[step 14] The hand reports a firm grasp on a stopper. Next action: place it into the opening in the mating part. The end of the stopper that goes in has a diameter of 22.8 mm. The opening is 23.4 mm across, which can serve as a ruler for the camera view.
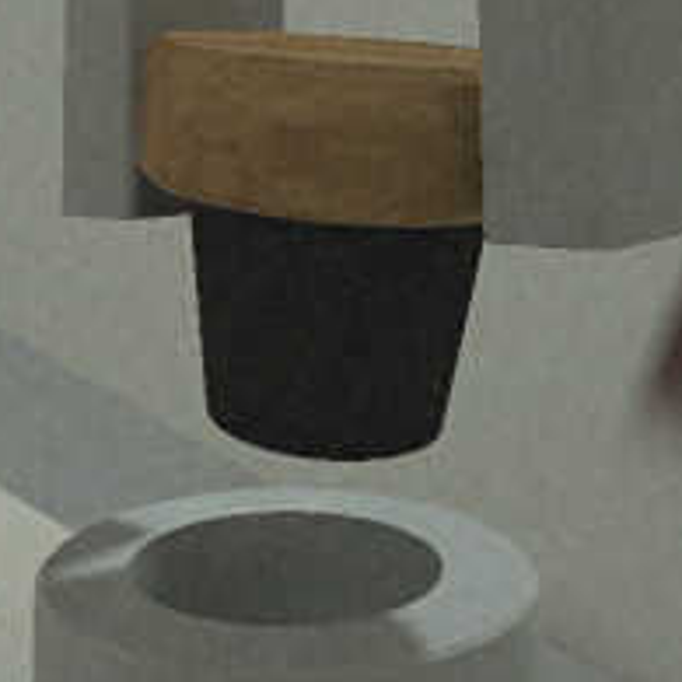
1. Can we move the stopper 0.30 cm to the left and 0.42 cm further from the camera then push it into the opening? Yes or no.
No. That move goes the wrong way. Tilt the stopper's tail end 4° to the left and 7° further from the camera, pivoting on its leading end. Shift the stopper 0.30 cm to the left and 0.42 cm nearer to the camera. Then push it straight in.
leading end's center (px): (324, 412)
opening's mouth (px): (286, 561)
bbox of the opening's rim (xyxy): [128, 511, 443, 626]
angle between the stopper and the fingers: 8°
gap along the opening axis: 0.98 cm
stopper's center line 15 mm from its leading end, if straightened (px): (322, 219)
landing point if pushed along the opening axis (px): (325, 541)
